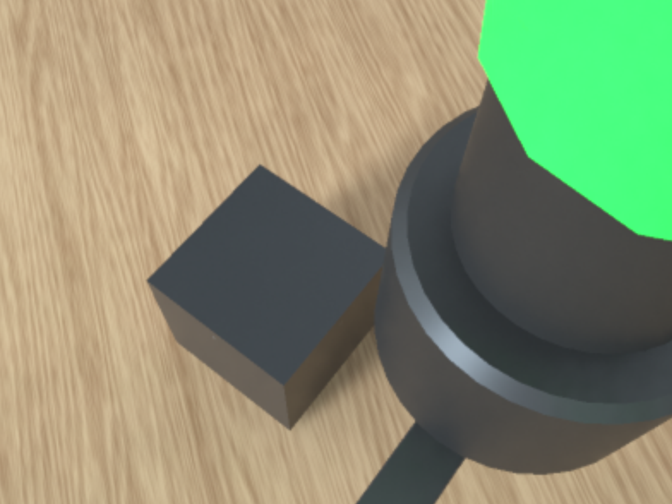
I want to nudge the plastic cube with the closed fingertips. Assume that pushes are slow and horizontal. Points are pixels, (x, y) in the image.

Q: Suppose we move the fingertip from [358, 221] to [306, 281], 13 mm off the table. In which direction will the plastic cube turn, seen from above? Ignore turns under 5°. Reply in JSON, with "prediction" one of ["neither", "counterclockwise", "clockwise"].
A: {"prediction": "neither"}
